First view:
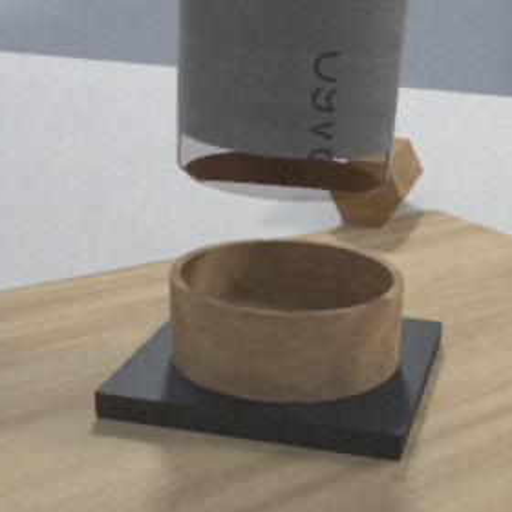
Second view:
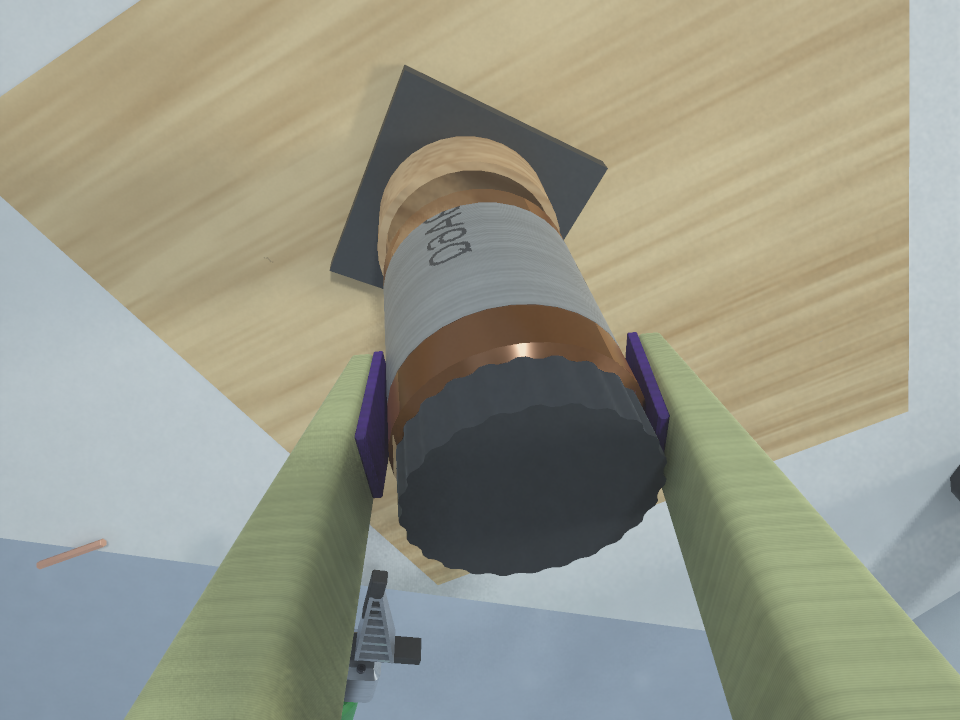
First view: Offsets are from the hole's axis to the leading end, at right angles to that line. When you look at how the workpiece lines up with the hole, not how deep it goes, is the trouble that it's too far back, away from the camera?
Yes
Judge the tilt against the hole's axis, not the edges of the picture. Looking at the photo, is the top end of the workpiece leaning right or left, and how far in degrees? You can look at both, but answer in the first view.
Right, 2°
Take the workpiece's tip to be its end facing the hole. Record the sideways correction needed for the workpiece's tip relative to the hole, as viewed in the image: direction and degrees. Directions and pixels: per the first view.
Right, 2°
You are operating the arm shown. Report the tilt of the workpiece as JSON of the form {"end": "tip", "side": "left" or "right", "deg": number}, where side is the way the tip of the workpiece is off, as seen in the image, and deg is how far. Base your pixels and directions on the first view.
{"end": "tip", "side": "left", "deg": 2}
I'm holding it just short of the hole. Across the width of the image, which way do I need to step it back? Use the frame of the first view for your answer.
To the right.
